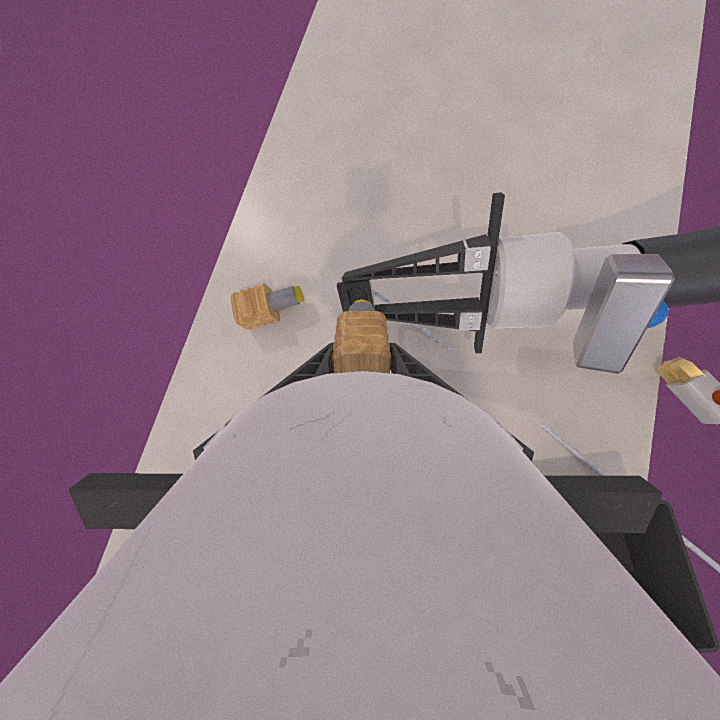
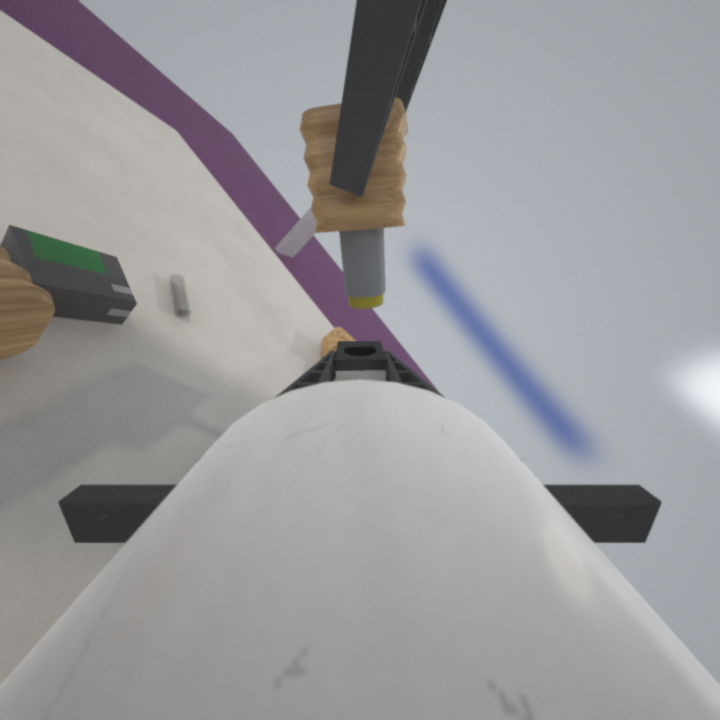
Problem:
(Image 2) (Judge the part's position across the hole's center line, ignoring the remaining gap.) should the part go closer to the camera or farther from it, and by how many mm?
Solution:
farther from the camera, 8 mm
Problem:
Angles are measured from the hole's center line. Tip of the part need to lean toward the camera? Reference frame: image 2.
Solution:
Yes
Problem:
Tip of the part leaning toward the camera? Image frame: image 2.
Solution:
No
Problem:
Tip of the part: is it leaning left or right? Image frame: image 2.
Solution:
Right.
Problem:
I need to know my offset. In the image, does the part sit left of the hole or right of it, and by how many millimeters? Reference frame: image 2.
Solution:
Right of it, 3 mm
